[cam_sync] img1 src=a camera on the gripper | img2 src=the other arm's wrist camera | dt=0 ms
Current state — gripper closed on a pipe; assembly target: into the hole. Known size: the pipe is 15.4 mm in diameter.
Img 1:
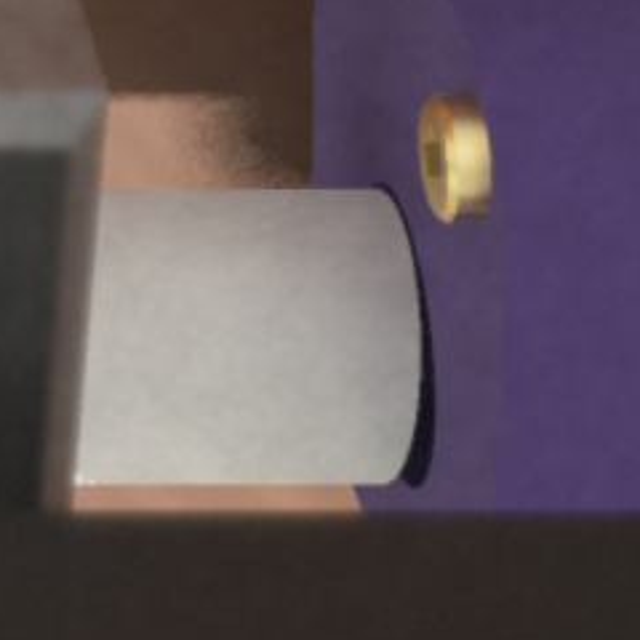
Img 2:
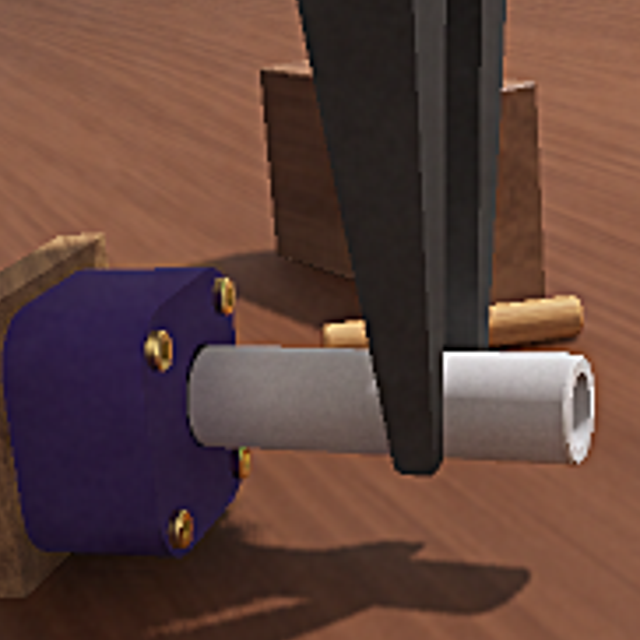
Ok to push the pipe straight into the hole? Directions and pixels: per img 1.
No. Tilt the pipe's back end 5° toward the bottom of the picture and 4° away from the viewer, pivoting on its tip. Then guide it straight in.
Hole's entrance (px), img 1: (395, 334)
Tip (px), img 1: (377, 335)
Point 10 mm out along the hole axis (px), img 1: (204, 350)
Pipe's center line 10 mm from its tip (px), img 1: (187, 335)
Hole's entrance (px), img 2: (204, 395)
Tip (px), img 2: (210, 396)
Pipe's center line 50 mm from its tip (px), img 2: (530, 408)
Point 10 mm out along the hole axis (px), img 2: (266, 396)
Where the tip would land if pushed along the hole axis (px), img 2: (204, 396)
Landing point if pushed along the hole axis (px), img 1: (395, 333)
